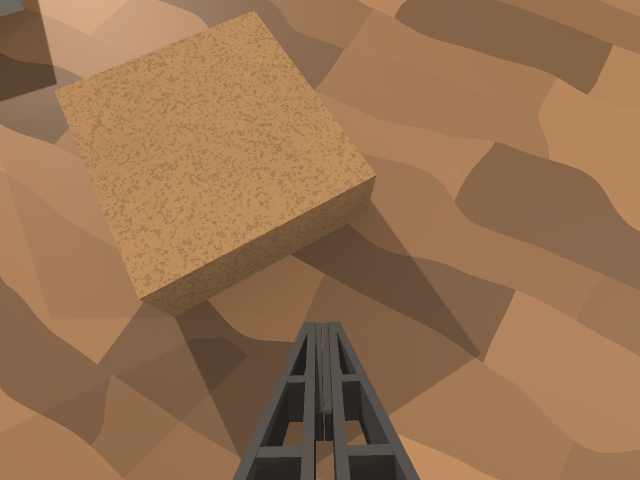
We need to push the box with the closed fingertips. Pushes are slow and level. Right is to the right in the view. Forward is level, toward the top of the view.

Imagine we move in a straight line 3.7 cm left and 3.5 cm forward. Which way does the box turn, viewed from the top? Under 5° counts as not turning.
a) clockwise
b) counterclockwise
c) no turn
a
